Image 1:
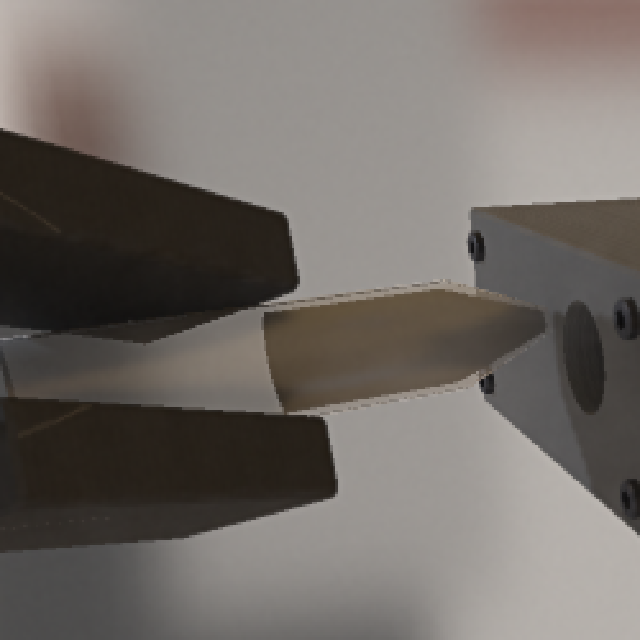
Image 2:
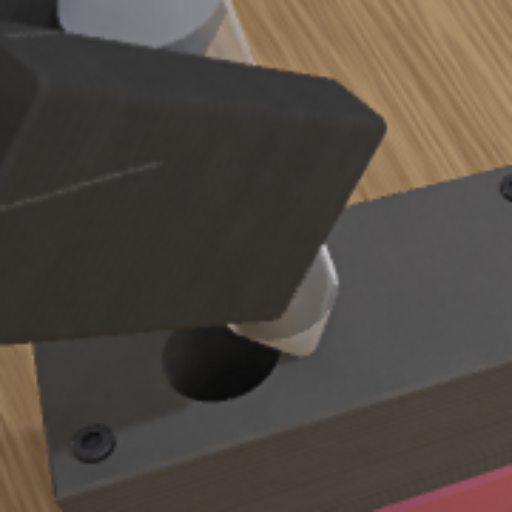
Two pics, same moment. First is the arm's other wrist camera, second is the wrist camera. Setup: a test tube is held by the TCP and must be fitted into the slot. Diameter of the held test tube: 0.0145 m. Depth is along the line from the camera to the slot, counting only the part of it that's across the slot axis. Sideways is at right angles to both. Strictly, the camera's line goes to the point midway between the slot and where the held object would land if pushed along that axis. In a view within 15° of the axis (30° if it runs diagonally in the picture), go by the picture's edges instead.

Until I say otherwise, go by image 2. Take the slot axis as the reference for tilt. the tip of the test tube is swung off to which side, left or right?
right
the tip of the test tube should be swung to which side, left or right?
left
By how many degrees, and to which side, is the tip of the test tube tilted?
3° to the right
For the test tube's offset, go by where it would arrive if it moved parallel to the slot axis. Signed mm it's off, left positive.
-9.7 mm
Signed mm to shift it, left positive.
9.7 mm
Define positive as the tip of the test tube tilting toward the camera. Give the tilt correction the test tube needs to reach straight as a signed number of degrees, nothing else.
-2
